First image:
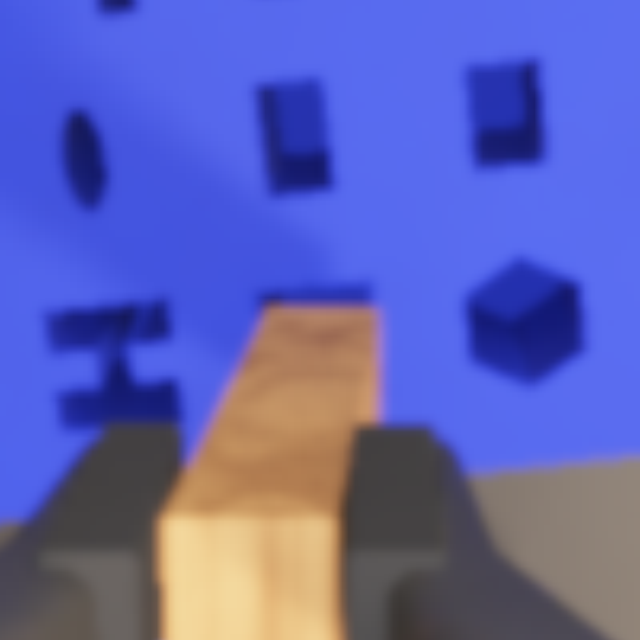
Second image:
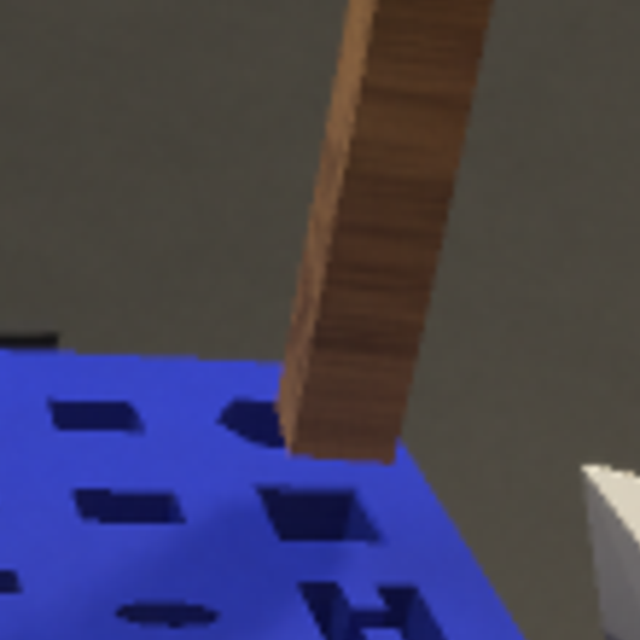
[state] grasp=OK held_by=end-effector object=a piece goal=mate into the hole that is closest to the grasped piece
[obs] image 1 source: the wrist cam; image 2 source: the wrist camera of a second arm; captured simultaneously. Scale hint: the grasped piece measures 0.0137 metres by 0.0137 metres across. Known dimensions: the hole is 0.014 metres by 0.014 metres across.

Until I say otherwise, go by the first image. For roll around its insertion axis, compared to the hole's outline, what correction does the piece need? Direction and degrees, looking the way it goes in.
Counterclockwise 6.1°
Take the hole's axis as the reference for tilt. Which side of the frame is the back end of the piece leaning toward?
Left
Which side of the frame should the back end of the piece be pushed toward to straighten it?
Right
